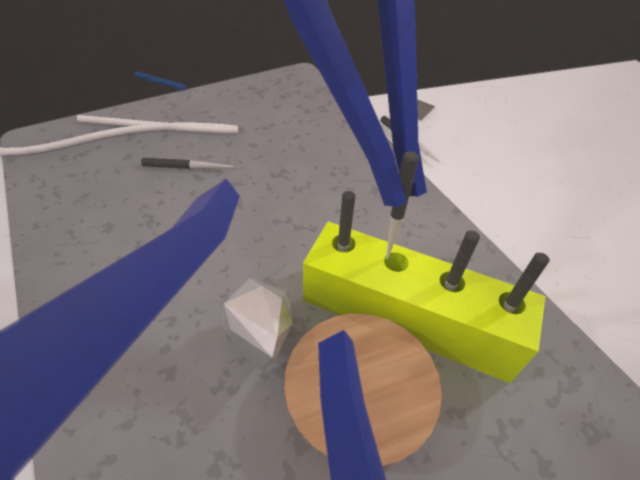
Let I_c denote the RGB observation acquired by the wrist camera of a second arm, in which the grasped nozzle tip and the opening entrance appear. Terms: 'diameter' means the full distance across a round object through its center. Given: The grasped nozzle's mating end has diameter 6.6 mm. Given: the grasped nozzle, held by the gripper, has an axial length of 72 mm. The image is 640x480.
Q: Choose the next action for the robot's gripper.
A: Move the grasped nozzle 5.3 mm to the right. Then slide it straight in.
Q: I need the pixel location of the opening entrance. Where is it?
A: (396, 261)
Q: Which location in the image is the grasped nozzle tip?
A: (387, 258)
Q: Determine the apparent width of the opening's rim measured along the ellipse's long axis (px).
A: 25 px
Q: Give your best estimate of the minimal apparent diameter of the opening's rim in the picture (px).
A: 19 px
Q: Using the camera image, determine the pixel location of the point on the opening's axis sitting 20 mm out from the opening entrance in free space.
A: (402, 238)
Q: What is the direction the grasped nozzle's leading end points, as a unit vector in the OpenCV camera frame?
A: [-0.03, 0.65, 0.76]
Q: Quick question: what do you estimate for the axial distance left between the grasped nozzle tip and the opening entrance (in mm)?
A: 0.4 mm
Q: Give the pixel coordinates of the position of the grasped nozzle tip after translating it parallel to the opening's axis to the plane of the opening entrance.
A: (387, 258)
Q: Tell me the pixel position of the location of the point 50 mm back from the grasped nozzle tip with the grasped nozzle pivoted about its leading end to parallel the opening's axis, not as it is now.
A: (402, 192)
